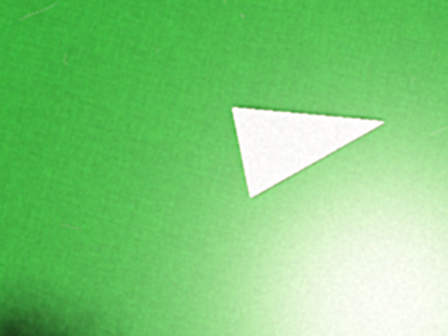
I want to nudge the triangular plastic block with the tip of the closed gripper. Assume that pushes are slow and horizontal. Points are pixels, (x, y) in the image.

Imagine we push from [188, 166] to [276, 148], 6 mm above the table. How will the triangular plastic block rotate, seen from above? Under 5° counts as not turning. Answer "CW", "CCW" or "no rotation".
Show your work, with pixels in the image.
In the image, it goes mostly right.
The center of mass is at [290, 143].
The push's line passes through the center of mass.
Pushing right, through the center of mass, slides it with almost no turn.
Answer: no rotation
